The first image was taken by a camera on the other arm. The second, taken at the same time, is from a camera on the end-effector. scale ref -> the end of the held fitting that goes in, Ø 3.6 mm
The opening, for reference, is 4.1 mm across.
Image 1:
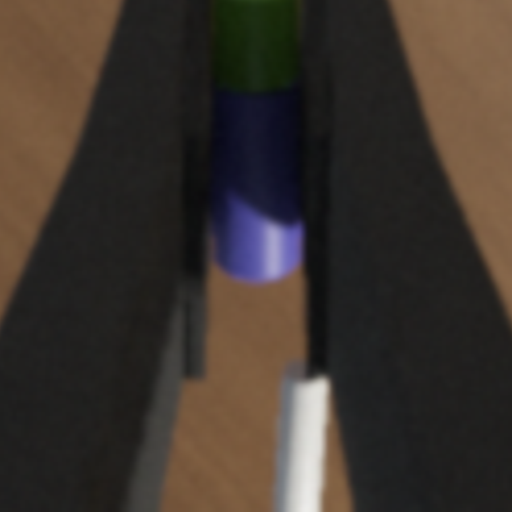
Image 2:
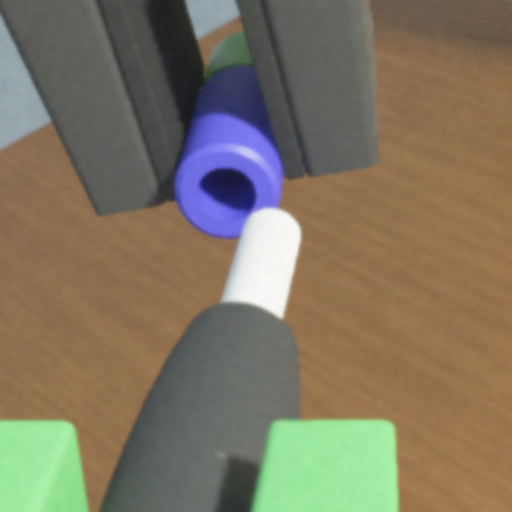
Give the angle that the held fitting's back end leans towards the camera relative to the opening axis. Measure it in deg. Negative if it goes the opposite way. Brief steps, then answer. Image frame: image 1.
Tip at x=304, y=371
10 mm back along its center line: x=297, y=485
If it were straight, that would be at x=304, y=485
The difference has a component of 0.5 px towards the camera
At about 8.03 px/mm, that's 0.5 / 8.03 = 0.1 mm
Its back end leans asin(0.1 / 10) = 1° that way, so its tip points away from the camera
Answer: +1

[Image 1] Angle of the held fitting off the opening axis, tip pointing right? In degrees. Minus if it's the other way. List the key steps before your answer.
Tip at x=304, y=371
10 mm back along its center line: x=297, y=485
If it were straight, that would be at x=304, y=485
The difference has a component of 6.8 px left
At about 12.16 px/mm, that's 6.8 / 12.16 = 0.6 mm
Its back end leans asin(0.6 / 10) = 3° that way, so its tip points right
Answer: +3

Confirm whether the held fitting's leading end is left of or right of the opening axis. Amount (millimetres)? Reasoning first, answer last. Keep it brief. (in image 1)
Tip at x=304, y=371, opening at x=256, y=259
Gap along the axis ≈ 9.3 mm
Pushed straight in, it lands at x=304, y=264
Its miss has a component of 49.0 px right
Scale that way ≈ 12.34 px/mm
Offset = 49.0 / 12.34 = 4.0 mm
Answer: Right, 4.0 mm

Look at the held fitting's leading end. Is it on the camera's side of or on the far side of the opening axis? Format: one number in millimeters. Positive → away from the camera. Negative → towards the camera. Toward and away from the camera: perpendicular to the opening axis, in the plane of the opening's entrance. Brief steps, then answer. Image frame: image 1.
Image 1: tip at x=304, y=371, opening at x=256, y=259
Image 2: tip at x=271, y=233, opening at x=226, y=194
Let g be the gap along the axis, d the offset away from image 1's camera, and s the offset to the right in image 1
s ≈ 4.0 mm
In image 1 it looks 8.5 mm out along the axis: 0.87 g - 0.5 d + 0.01 s = 8.5
In image 2 it looks 1.8 mm out along the axis: 0.43 g + 0.81 d - 0.39 s = 1.8
Solving: g = 9.3 mm, d = -0.8 mm
Answer: -0.8
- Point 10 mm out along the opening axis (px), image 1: x=256, y=373
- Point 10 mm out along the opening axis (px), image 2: x=212, y=261
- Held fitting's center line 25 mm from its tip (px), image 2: x=211, y=461
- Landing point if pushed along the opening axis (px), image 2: x=280, y=173

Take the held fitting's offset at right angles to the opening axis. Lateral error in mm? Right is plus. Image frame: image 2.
3.3 mm

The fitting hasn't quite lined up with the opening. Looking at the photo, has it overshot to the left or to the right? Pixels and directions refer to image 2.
It has overshot to the right.
